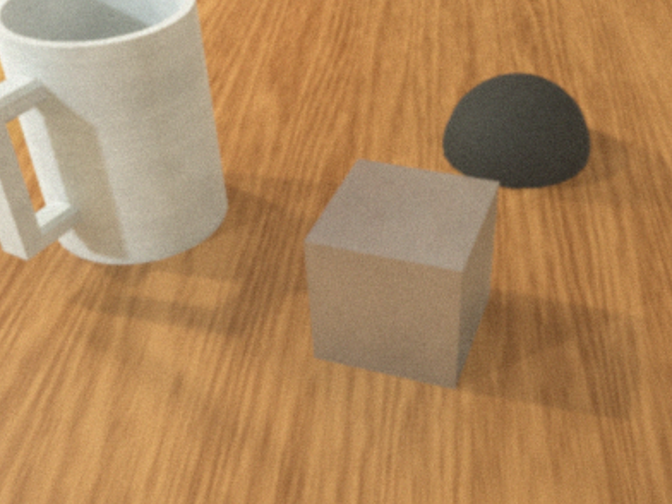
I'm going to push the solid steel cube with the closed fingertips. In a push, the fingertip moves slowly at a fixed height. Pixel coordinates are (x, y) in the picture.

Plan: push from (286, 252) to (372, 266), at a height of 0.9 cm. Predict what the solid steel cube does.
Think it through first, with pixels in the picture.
In the picture, it goes mostly right.
The center of mass is at (405, 271). Projected to the push's height, it's at (405, 306).
The push's line passes above the center of mass.
Pushing right, above the center of mass, turns it clockwise.
Answer: It slides, and turns clockwise by about 35° (seen from above).
